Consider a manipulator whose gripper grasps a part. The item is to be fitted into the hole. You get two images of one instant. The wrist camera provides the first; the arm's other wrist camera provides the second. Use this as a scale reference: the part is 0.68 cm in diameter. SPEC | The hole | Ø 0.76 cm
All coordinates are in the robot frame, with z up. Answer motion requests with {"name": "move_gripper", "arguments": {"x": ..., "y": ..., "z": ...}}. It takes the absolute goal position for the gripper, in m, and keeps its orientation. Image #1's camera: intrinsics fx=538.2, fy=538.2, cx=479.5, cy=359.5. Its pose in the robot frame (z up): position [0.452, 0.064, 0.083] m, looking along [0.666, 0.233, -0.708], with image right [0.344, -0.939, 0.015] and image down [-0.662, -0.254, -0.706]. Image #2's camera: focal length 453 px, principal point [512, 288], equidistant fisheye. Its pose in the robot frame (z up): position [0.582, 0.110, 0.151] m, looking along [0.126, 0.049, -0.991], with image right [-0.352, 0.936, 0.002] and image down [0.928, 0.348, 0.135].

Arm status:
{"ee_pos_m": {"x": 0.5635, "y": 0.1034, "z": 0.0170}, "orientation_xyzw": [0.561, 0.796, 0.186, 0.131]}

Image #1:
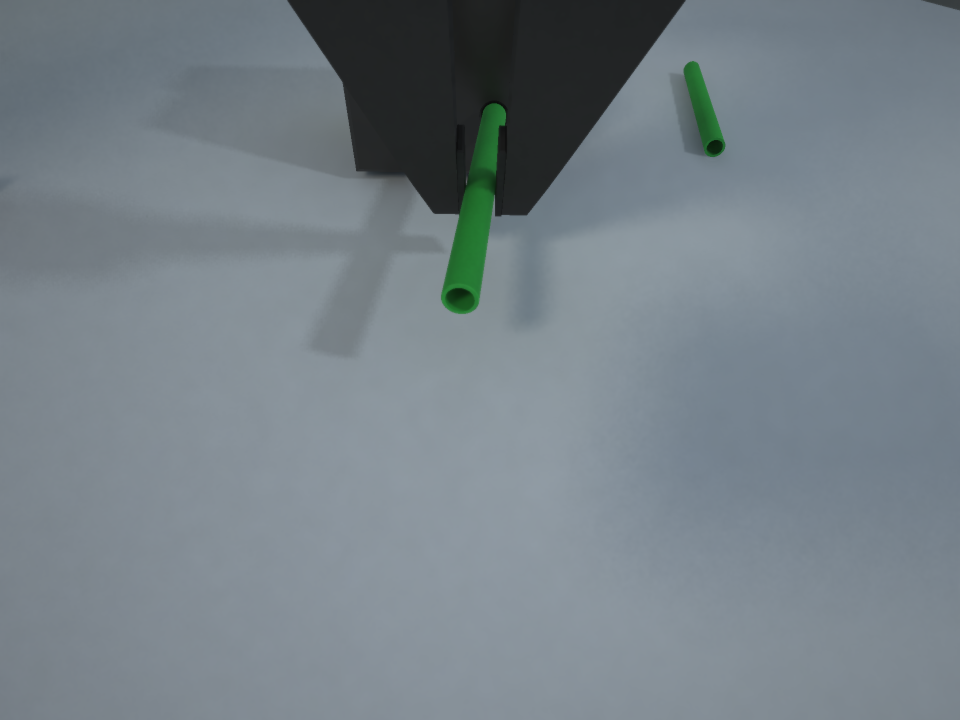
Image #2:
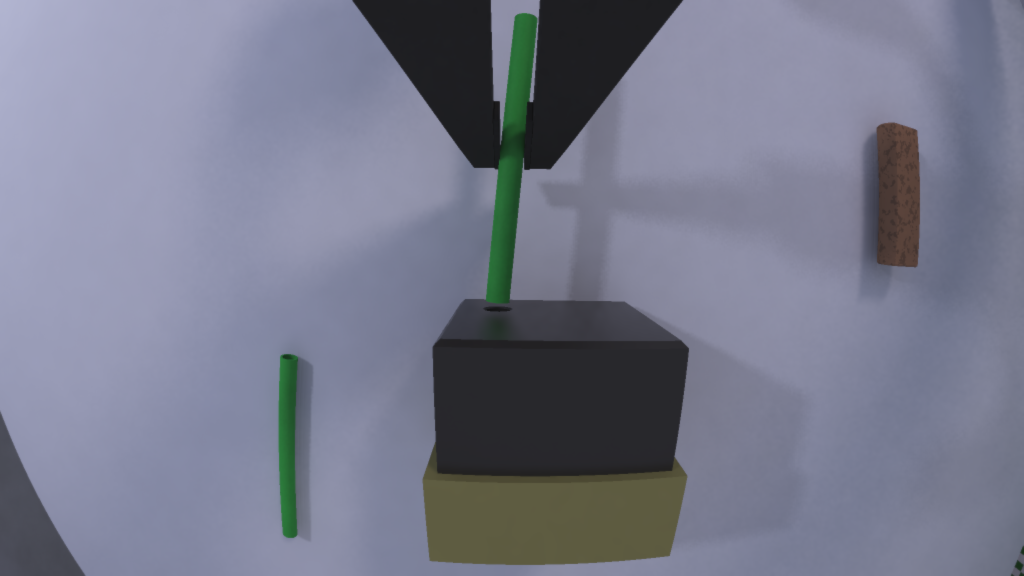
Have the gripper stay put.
{"name": "move_gripper", "arguments": {"x": 0.5635, "y": 0.1034, "z": 0.0170}}
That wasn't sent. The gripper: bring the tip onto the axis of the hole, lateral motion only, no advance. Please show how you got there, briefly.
Now at {"x": 0.5635, "y": 0.1034, "z": 0.0170}
Move by {"x": 0.0000, "y": 0.0000, "z": -0.0010}
x: 0.5635 + 0.0000 = 0.5635
y: 0.1034 + 0.0000 = 0.1034
z: 0.0170 - 0.0010 = 0.0160
Answer: {"name": "move_gripper", "arguments": {"x": 0.5635, "y": 0.1034, "z": 0.0160}}
